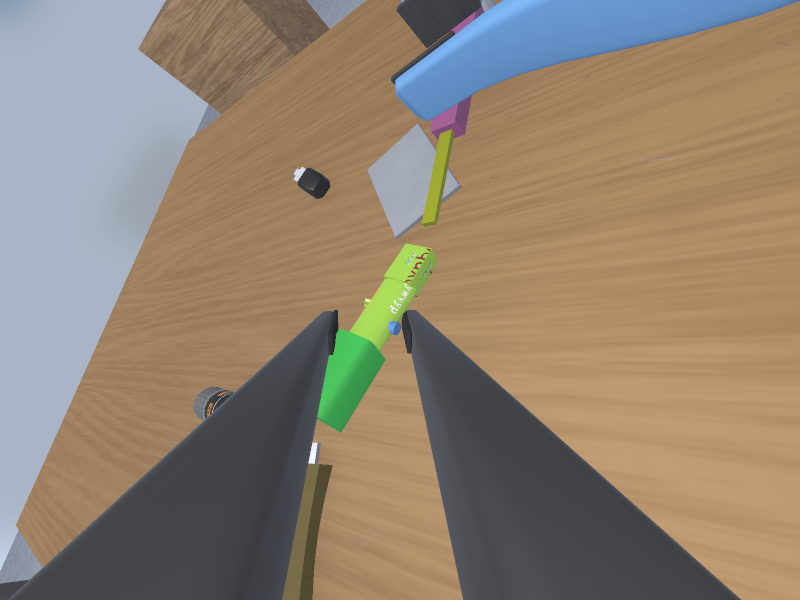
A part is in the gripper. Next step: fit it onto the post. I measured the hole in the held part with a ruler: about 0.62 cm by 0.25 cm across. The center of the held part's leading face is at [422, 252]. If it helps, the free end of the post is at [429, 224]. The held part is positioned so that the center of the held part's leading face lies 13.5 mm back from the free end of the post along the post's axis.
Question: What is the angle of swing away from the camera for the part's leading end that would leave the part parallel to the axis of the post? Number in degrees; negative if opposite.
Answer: -7
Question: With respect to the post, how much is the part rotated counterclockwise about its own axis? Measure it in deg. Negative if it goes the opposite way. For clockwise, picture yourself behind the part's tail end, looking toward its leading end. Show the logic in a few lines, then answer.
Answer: Across its leading end, its midline runs from [409, 250] to [435, 255]
Matched to the post, that would run from [410, 252] to [434, 253]
So it's rolled about 12° clockwise
Answer: -12
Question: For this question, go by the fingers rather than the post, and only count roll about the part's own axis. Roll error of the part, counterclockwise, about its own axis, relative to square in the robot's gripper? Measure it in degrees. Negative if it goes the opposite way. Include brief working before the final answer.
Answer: Across its leading end, its midline runs from [409, 250] to [435, 255]
Square in the fingers, that would run from [408, 245] to [436, 260]
So it's rolled about 27° counterclockwise
Answer: +27
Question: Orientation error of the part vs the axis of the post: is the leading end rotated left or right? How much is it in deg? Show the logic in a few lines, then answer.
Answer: Leading end at [422, 252]
50 mm back along its center line: [348, 365]
If it were straight, that would be at [395, 386]
The difference has a component of 49.0 px left
At about 3.04 px/mm, that's 49.0 / 3.04 = 16.1 mm
Its tail end leans asin(16.1 / 50) = 19° that way, so its leading end points right
Answer: Right, 19 degrees
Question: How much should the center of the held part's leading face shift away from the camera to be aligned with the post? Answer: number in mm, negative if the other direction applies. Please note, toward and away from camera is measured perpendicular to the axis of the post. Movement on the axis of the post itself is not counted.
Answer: +1.5
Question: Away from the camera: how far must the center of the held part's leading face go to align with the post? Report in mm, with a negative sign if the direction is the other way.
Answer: +1.5
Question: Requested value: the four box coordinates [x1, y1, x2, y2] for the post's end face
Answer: [421, 221, 437, 226]
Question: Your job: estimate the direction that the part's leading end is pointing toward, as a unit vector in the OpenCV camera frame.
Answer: [0.50, -0.78, 0.39]
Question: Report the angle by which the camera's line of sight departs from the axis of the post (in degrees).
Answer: 60 degrees
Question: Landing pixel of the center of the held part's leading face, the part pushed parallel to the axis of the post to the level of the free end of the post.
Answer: [428, 221]
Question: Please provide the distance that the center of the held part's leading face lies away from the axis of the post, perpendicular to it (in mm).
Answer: 1.7 mm
